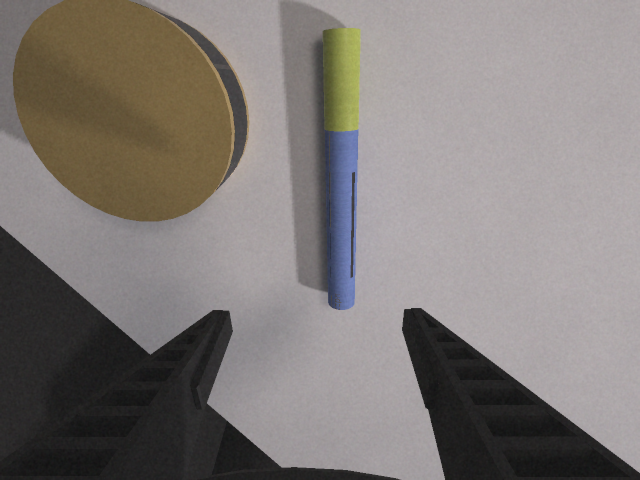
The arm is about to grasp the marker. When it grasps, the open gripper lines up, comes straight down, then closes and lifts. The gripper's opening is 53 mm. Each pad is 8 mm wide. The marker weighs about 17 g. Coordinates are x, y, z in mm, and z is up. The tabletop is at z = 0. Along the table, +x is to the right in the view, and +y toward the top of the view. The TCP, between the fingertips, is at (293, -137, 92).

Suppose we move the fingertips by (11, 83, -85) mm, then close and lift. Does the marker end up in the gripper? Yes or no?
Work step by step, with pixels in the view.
Open fingertips: (283, 40) and (407, 36)
Their height above the table: 8 mm
Way in: clear.
The fingers overlap it by 9 mm from their tips.
Width at the pads: 15 mm
Once gripped, the pads press on it head-on.
Weight: about 17 g
Center of mass: (341, 189), 67 mm horizontally from the middle of where it's gripped
The pads can hold that.
Answer: Yes

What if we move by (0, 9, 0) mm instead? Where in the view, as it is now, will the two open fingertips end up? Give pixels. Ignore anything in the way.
(228, 295) and (406, 293)

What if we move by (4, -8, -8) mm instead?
(250, 324) and (405, 323)
